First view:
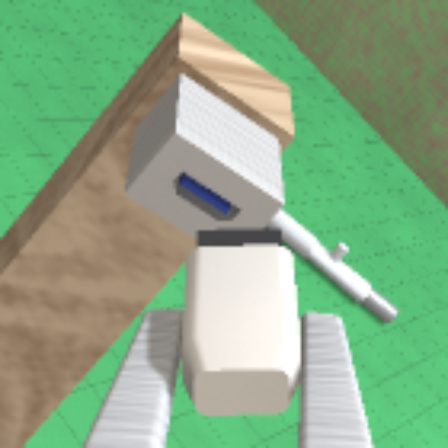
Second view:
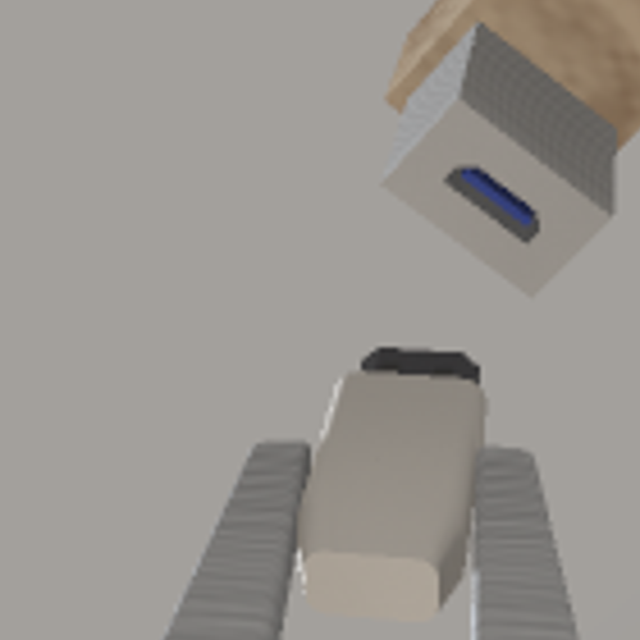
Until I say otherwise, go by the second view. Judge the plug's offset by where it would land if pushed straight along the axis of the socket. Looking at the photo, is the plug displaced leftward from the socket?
Yes
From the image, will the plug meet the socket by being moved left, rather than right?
No
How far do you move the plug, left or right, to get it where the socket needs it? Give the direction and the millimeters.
5.1 mm right
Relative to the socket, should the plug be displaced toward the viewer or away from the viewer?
Toward the viewer
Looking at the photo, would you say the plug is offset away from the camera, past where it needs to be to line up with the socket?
Yes
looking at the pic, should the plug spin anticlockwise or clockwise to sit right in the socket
clockwise
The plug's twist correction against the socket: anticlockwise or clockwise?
The twist correction is clockwise.
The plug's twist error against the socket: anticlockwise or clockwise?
The twist error is anticlockwise.
